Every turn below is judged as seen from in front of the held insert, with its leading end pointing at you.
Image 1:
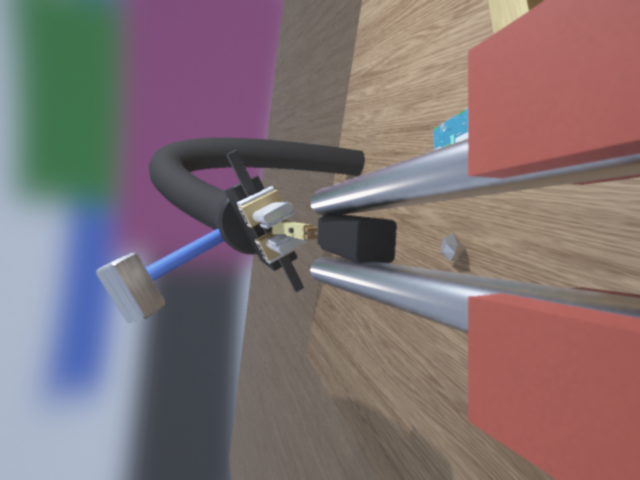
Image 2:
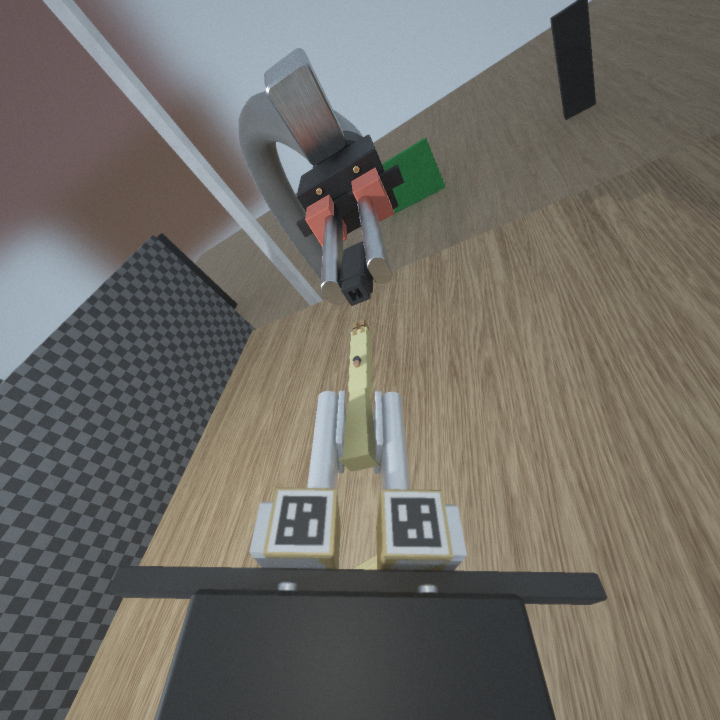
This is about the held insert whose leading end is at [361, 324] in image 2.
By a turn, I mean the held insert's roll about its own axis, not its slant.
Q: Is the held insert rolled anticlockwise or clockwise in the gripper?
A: Clockwise
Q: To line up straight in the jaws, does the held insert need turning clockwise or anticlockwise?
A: Anticlockwise
